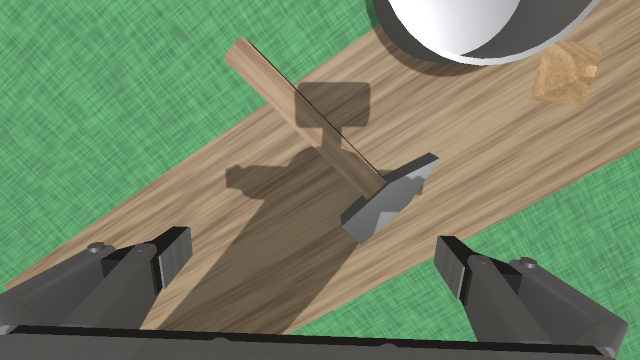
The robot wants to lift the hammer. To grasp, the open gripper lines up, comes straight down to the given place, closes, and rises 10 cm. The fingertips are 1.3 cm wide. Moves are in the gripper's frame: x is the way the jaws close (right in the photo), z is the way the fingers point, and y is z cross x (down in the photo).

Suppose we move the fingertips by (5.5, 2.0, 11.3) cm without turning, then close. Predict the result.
The fingers miss it, and close on air.

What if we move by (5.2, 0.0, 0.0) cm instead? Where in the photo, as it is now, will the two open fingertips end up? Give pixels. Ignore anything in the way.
(318, 245) and (562, 254)

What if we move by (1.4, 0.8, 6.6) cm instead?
(259, 202) and (417, 208)

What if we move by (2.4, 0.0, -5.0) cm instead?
(201, 339) and (603, 354)

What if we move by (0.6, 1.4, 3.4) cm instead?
(232, 234) and (419, 240)

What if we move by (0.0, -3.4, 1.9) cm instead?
(203, 150) and (430, 158)

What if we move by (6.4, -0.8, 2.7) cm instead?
(345, 203) and (549, 210)

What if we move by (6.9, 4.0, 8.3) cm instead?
(342, 239) and (481, 244)
